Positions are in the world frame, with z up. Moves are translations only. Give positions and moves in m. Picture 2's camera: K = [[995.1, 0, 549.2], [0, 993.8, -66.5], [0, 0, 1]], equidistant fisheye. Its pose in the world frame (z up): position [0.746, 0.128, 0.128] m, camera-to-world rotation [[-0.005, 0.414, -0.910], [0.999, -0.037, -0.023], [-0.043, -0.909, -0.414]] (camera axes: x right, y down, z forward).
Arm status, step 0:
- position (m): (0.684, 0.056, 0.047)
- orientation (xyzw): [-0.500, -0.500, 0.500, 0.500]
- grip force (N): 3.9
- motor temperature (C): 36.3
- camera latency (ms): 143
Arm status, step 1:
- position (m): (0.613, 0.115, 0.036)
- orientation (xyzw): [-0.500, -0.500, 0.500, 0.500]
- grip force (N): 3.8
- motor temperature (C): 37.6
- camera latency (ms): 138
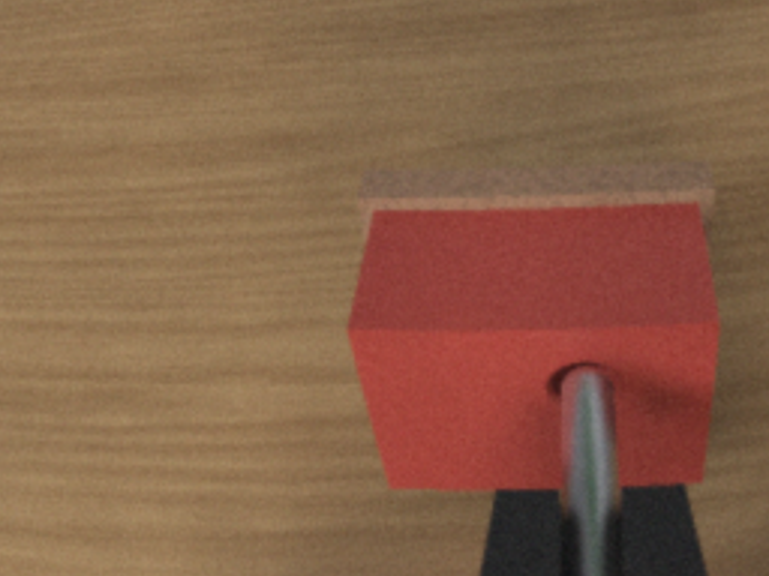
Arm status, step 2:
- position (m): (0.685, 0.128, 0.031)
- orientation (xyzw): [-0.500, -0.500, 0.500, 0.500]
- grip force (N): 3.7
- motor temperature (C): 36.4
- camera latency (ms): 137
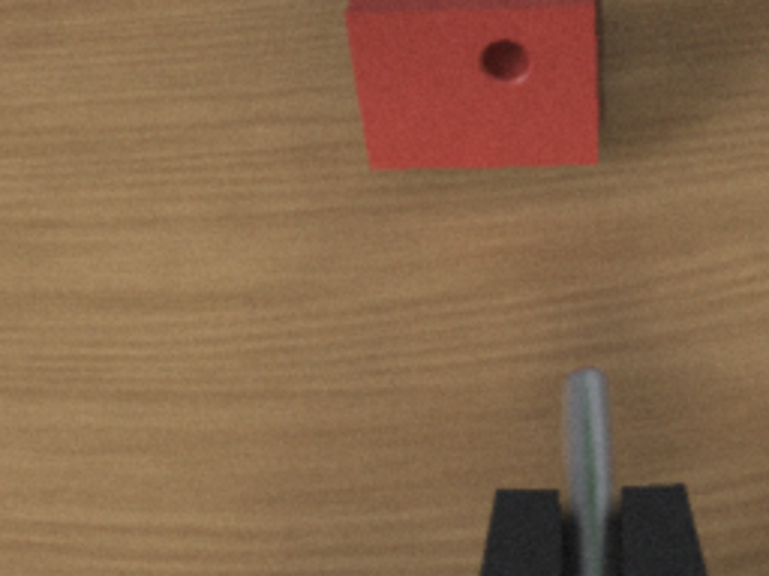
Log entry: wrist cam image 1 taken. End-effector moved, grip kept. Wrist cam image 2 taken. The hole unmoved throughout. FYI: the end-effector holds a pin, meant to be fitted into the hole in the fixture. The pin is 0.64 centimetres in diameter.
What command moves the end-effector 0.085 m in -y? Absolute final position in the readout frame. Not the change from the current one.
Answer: (0.685, 0.043, 0.031)
